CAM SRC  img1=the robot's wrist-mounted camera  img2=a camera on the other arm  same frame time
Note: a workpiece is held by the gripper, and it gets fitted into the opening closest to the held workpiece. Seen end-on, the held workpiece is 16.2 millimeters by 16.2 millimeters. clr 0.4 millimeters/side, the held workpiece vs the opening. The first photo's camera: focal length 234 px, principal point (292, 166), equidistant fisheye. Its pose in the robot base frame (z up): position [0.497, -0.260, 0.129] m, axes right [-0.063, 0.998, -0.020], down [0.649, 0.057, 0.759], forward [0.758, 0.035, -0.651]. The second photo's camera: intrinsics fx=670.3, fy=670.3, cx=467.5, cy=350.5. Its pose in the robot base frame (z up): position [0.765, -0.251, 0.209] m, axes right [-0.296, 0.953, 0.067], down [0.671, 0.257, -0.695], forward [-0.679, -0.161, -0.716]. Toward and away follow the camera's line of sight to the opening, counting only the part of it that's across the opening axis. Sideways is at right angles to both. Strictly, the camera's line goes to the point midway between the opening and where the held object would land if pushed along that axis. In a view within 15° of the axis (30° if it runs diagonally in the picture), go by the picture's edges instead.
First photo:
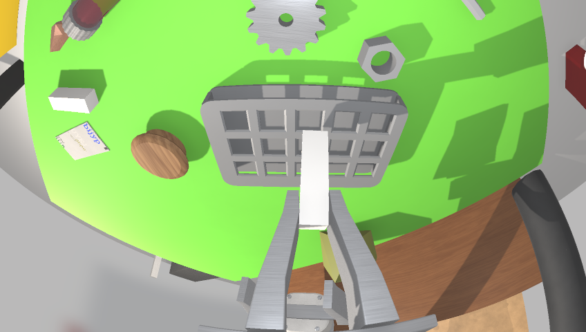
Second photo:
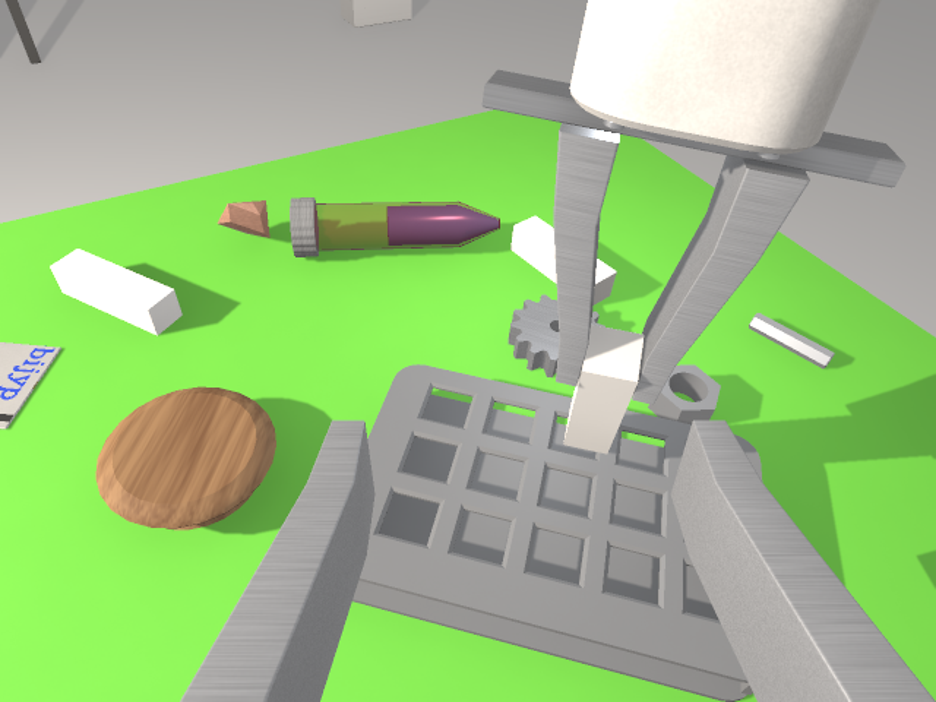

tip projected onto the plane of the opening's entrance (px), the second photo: (583, 446)
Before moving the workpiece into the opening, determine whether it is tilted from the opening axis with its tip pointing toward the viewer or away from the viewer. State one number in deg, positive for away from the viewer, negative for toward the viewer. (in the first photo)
-16
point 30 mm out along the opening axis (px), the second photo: (591, 383)
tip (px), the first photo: (314, 137)
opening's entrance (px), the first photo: (309, 121)
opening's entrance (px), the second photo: (576, 434)
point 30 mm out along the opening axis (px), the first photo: (311, 152)
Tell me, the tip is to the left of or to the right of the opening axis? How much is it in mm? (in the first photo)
right, 2.7 mm
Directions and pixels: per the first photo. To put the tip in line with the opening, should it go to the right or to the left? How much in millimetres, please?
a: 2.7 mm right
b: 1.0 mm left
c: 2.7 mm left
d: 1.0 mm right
c
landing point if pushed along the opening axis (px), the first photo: (313, 126)
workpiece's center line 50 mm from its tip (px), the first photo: (313, 210)
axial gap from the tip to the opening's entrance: 10.5 mm
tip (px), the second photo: (588, 429)
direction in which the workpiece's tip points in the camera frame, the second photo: [0.03, 0.48, 0.88]
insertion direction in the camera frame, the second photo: [-0.07, 0.70, 0.72]
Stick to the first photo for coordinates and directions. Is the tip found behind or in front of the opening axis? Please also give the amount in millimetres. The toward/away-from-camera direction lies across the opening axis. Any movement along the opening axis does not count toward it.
behind, 5.1 mm
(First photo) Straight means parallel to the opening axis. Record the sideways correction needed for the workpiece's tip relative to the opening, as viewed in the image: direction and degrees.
Left, 3°
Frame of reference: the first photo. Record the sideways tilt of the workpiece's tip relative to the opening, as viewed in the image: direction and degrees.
Right, 3°
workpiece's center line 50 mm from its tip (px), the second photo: (608, 367)
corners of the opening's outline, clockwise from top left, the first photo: (297, 111), (322, 111), (320, 131), (297, 130)
